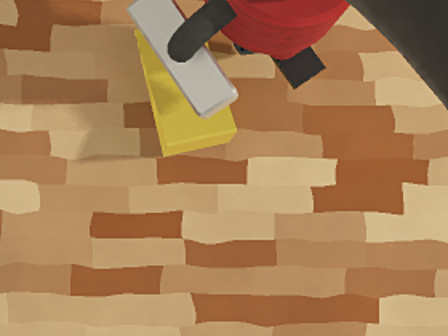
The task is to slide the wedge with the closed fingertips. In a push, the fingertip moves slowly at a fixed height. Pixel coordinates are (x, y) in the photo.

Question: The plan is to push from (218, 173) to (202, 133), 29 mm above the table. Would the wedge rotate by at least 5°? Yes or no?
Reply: No
